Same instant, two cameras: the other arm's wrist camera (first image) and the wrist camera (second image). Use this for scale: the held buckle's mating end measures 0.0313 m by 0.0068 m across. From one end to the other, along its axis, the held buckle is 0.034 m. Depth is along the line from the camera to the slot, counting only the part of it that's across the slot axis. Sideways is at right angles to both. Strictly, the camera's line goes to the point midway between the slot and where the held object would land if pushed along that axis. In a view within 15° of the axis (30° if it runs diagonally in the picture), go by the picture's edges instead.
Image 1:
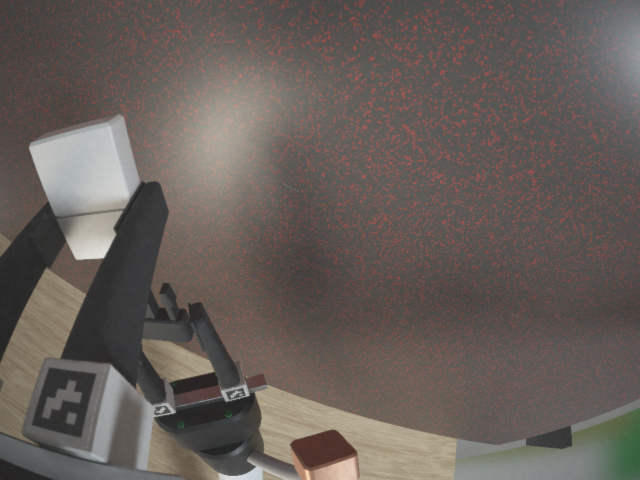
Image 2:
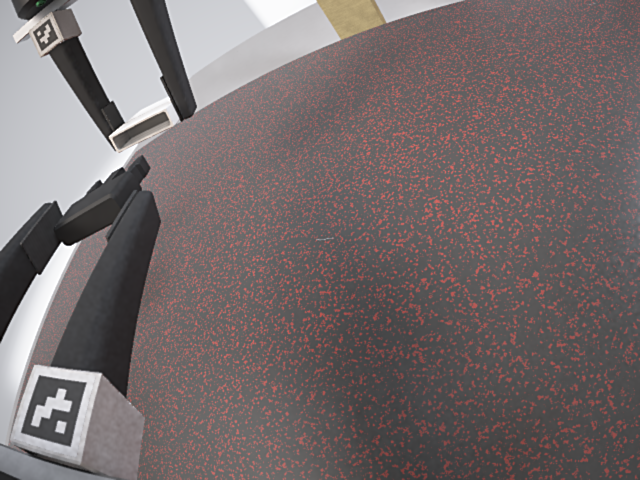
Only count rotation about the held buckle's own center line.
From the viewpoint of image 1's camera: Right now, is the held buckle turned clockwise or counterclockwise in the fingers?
clockwise
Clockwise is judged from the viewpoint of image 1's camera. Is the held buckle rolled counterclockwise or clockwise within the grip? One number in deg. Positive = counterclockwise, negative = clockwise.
-19
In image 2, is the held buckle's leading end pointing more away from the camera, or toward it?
away
